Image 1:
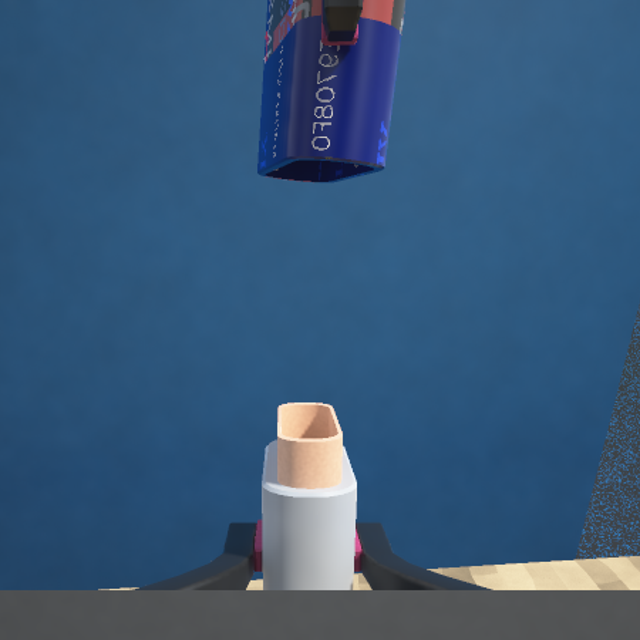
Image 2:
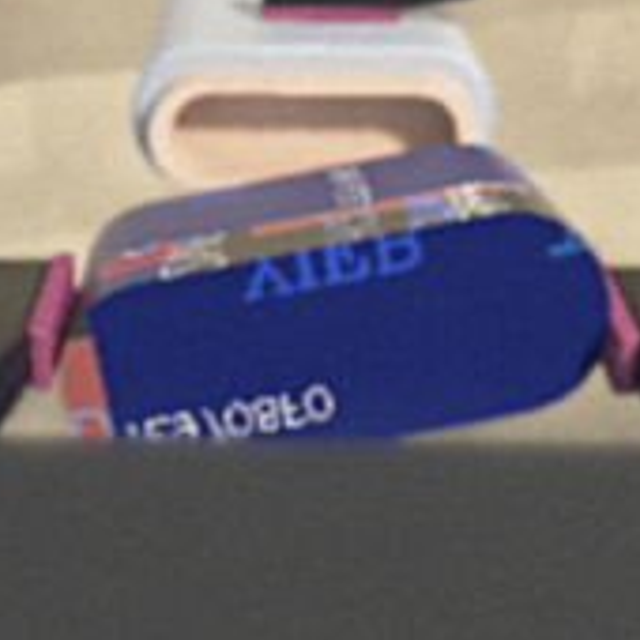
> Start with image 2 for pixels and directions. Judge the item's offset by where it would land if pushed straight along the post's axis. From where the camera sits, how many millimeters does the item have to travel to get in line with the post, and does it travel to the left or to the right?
1 mm, to the right

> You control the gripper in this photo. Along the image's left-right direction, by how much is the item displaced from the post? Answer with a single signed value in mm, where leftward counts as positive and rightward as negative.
+1 mm

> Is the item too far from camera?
No

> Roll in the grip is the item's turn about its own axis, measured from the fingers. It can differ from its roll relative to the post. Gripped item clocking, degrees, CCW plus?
+12°

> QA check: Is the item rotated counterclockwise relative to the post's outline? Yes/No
Yes

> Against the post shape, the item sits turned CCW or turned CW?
CCW

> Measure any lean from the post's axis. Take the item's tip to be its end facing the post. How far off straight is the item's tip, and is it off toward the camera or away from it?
5°, away from the camera

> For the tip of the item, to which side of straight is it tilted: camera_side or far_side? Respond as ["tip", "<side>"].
["tip", "far_side"]

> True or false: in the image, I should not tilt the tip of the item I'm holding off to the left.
True
